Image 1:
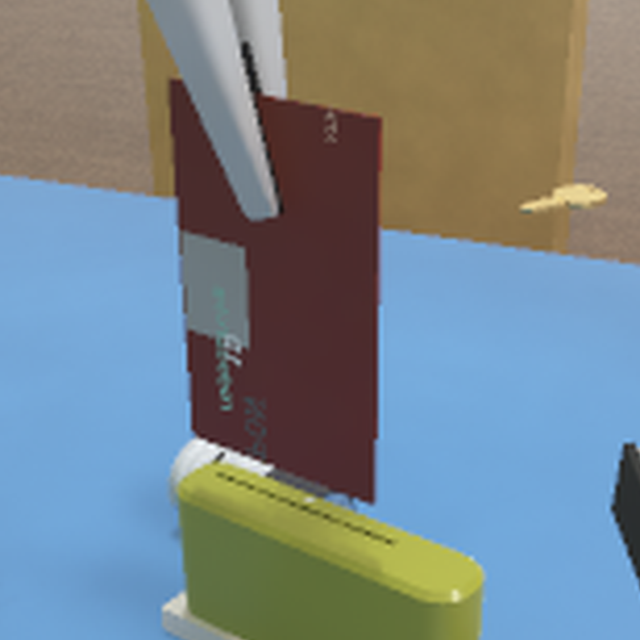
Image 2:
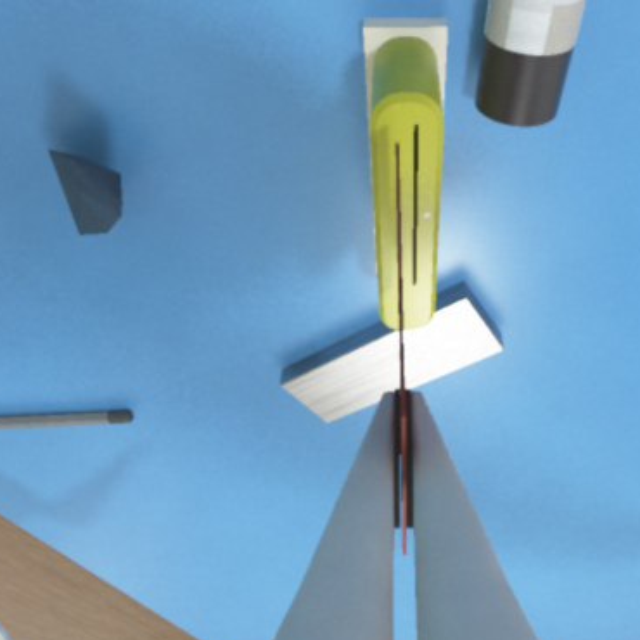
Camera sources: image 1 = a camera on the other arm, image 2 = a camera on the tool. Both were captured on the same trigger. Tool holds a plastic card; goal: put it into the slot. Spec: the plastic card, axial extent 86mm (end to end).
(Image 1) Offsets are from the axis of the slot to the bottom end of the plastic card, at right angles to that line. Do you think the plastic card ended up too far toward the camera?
Yes
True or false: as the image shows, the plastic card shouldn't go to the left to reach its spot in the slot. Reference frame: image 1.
True
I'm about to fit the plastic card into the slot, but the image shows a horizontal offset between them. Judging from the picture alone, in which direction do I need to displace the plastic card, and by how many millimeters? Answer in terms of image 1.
Right, 5 mm.
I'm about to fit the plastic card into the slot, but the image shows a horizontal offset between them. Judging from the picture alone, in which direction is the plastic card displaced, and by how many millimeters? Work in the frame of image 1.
Left, 5 mm.
